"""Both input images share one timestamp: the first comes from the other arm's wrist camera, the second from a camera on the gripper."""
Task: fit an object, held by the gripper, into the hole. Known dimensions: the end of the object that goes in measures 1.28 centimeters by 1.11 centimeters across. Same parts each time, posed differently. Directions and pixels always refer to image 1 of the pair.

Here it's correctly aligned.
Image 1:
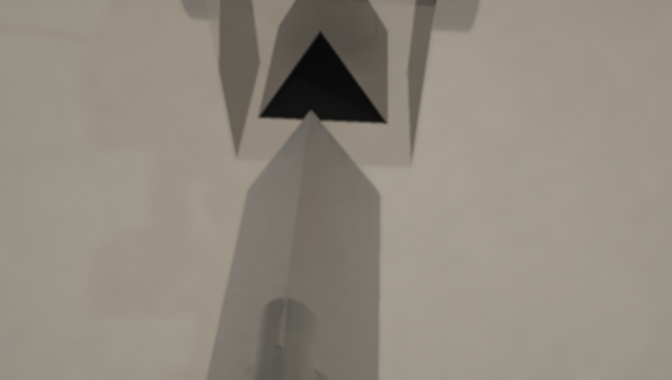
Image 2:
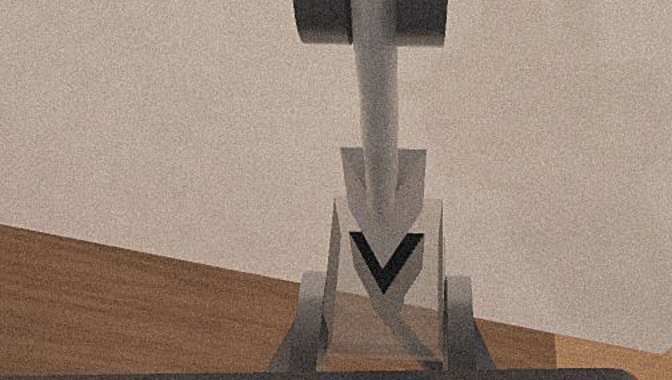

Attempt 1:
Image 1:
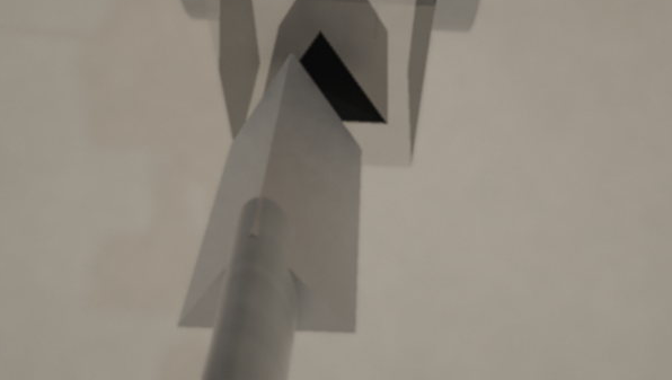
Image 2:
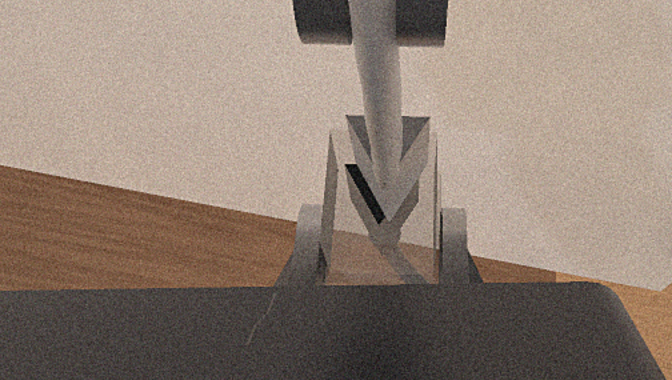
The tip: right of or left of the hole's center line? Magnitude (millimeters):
Left, 2.3 mm
